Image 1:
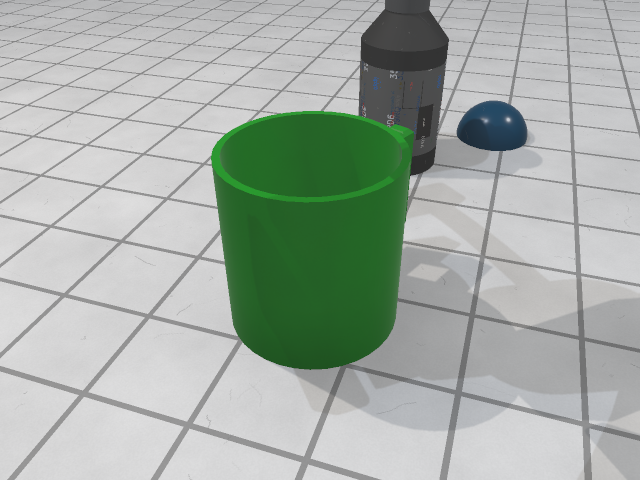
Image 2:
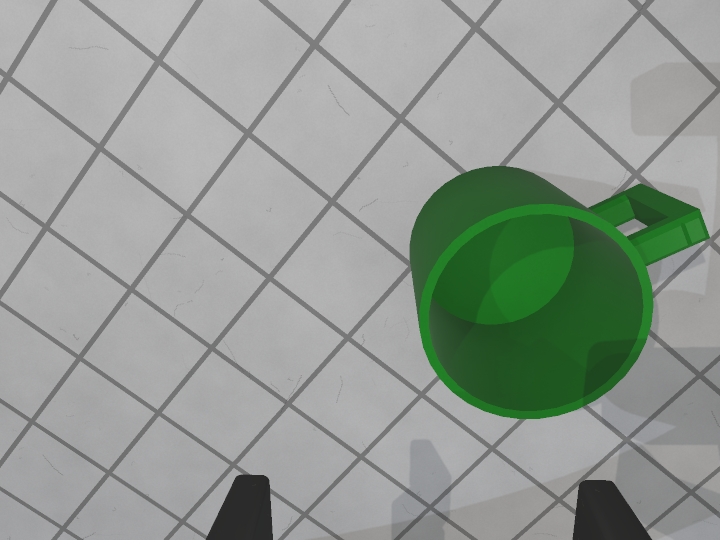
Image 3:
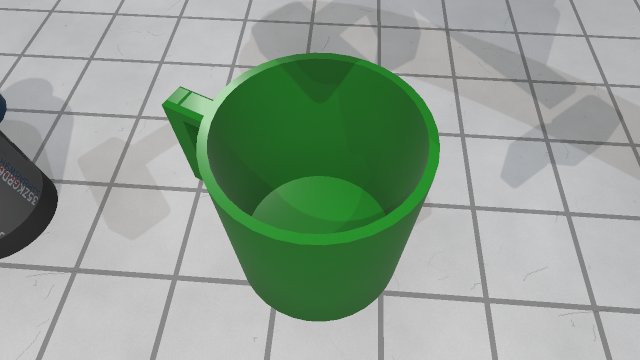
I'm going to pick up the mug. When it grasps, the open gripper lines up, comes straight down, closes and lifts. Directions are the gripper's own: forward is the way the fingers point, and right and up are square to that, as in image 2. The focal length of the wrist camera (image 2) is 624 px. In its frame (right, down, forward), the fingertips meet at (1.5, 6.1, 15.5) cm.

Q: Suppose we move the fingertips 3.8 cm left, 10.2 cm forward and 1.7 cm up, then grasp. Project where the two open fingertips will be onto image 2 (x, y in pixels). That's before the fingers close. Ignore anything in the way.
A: (218, 302) and (406, 303)

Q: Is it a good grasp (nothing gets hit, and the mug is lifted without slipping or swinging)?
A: No.

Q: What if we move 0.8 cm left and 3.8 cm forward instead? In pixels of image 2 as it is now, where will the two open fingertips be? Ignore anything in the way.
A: (268, 430) and (513, 433)

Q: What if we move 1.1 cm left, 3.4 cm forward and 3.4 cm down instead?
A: (259, 529) and (496, 534)

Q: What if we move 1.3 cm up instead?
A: (269, 467) and (580, 472)

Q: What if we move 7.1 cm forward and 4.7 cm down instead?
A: (309, 489) and (507, 492)

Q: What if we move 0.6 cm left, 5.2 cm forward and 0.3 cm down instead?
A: (279, 413) and (507, 416)

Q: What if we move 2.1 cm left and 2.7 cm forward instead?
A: (214, 449) and (472, 452)

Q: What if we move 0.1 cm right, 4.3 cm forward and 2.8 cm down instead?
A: (302, 496) and (532, 500)
